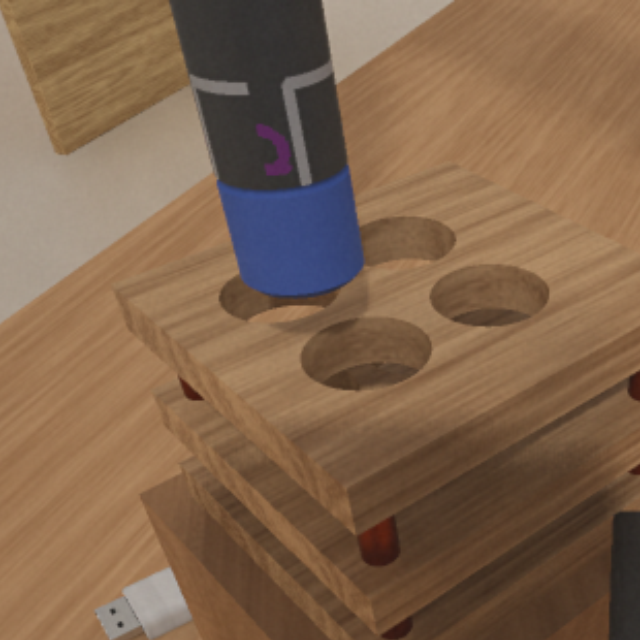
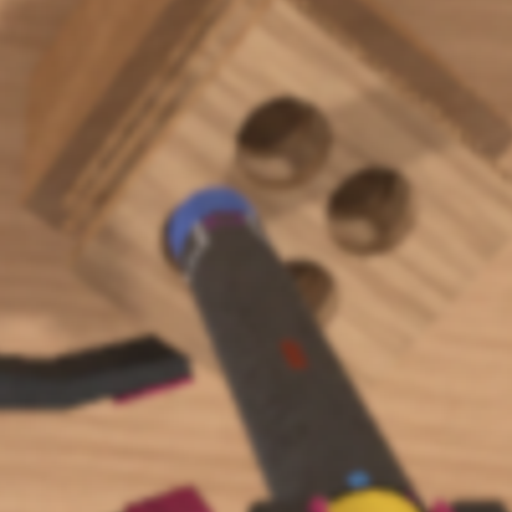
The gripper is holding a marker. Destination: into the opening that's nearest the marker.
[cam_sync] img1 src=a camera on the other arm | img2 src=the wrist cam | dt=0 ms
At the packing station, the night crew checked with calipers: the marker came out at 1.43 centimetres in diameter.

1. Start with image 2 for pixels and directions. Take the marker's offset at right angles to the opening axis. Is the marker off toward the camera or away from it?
toward
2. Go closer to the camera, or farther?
Farther.
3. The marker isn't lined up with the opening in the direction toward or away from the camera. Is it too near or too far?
Too near
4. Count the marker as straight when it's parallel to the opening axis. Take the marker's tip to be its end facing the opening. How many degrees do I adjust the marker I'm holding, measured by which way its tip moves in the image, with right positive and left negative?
3°
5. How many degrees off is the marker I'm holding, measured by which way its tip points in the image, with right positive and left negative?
-3°
